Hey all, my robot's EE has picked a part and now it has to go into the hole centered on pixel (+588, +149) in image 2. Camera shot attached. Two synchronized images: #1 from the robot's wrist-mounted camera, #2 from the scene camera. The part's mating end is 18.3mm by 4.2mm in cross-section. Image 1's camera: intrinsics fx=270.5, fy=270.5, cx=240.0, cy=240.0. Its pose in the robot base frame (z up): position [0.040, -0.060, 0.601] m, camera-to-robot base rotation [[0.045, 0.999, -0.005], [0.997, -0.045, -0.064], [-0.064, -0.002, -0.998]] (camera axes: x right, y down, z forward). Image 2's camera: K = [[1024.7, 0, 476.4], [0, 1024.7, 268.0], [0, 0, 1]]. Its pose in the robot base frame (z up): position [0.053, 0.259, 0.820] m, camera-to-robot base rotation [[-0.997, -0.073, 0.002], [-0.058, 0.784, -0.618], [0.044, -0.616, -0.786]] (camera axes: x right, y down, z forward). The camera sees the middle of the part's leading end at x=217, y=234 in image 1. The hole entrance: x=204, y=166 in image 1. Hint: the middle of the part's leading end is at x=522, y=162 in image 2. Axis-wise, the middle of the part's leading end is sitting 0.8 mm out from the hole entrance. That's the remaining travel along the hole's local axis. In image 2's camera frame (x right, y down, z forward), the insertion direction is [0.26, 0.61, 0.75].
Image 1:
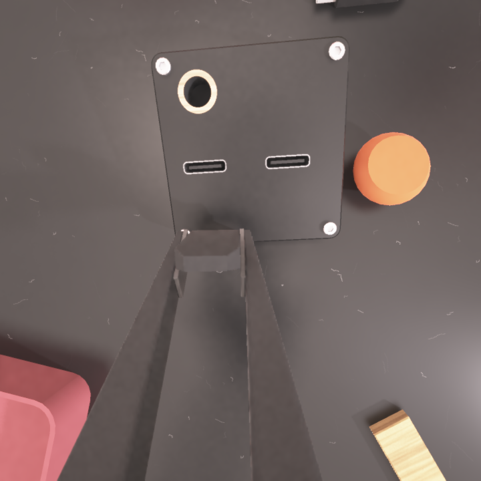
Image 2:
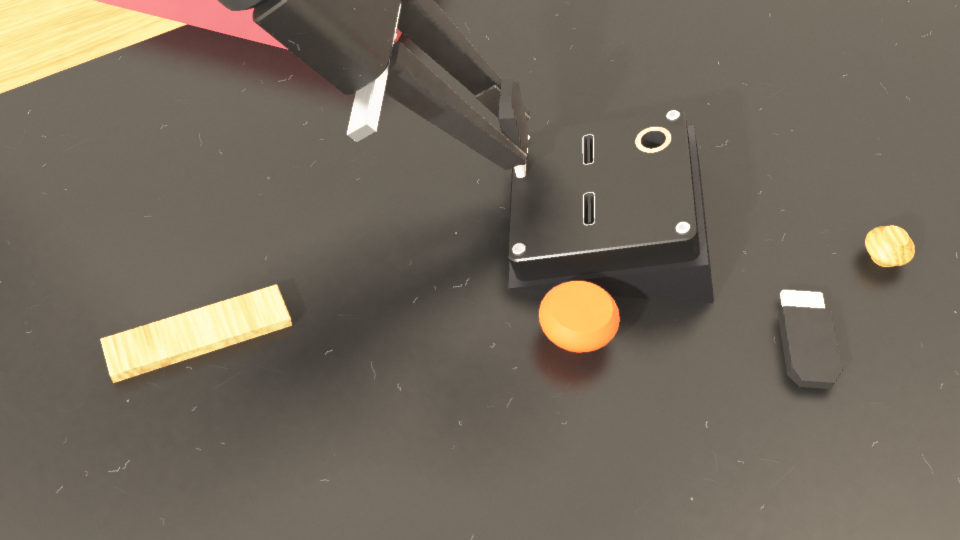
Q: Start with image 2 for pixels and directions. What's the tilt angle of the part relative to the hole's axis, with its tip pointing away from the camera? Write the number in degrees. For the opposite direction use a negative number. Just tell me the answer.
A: 4

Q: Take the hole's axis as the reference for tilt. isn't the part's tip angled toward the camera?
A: no

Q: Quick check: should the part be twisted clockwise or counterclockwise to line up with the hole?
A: counterclockwise
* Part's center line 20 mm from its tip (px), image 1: x=213, y=243

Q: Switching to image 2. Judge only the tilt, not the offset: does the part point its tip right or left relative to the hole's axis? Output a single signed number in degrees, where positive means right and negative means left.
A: -4

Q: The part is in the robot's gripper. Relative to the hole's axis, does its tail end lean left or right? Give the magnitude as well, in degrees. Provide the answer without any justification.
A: 4 deg right
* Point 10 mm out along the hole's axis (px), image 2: x=584, y=134
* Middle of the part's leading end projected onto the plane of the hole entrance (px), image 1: x=217, y=233
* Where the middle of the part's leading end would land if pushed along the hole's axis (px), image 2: x=522, y=163
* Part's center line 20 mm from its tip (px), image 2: x=515, y=133

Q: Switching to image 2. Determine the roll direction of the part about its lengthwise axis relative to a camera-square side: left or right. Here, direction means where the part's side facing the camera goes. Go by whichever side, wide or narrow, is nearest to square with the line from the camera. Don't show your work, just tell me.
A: Left
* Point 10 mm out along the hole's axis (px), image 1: x=200, y=168
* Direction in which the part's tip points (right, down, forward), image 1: [0.00, -0.21, 0.98]

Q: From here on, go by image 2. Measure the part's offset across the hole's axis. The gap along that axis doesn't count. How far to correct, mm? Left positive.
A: -31 mm

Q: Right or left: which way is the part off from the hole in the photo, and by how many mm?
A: Left, 31 mm

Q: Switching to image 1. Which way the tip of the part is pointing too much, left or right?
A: It points too much to the left.

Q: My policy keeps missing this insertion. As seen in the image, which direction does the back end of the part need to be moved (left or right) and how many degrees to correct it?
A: Left, 3 degrees
